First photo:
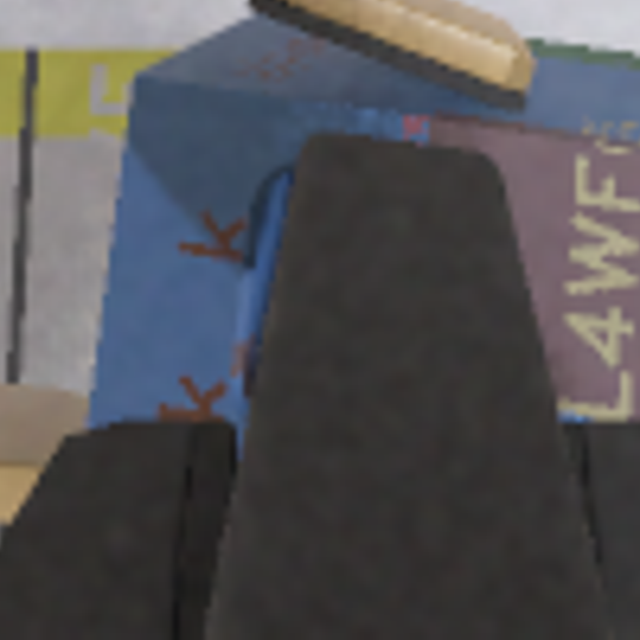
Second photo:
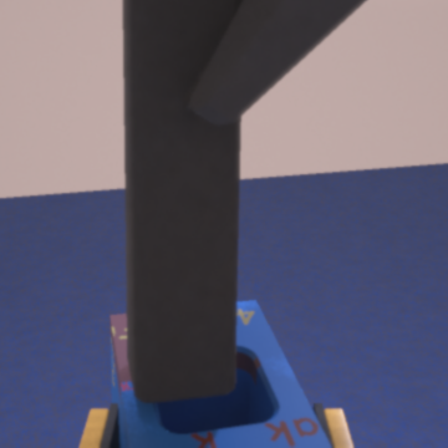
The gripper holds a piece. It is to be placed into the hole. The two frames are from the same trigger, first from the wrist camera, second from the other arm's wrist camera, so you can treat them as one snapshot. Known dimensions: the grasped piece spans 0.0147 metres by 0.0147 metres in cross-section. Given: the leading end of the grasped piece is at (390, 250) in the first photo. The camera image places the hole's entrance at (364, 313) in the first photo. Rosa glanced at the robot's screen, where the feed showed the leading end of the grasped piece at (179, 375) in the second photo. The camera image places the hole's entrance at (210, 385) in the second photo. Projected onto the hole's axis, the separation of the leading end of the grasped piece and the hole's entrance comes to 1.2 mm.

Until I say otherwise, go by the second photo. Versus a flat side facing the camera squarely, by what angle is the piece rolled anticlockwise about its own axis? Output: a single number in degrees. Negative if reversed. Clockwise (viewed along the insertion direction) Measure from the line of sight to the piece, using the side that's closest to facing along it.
10
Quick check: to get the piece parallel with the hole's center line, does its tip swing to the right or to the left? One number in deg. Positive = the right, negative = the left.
-1
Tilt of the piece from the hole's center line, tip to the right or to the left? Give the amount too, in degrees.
right, 1°
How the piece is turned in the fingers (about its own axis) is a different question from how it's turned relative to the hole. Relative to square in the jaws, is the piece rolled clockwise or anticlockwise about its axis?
clockwise
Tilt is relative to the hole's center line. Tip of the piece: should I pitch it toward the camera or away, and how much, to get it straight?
Away, 9°
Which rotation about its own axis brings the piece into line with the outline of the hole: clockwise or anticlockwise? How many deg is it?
anticlockwise, 1°
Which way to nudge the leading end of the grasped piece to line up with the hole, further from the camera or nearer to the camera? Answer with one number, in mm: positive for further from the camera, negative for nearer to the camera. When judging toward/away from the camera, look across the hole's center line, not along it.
-0.6
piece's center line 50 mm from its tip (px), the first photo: (392, 523)
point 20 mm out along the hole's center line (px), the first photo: (310, 392)
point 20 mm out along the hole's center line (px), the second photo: (214, 269)
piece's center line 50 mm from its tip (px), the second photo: (180, 40)
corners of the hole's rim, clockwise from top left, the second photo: (147, 357), (248, 345), (280, 416), (164, 433)
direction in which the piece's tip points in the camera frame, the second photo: [-0.01, 0.98, 0.20]
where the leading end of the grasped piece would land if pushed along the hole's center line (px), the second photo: (179, 382)
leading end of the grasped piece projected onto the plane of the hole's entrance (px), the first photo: (393, 247)
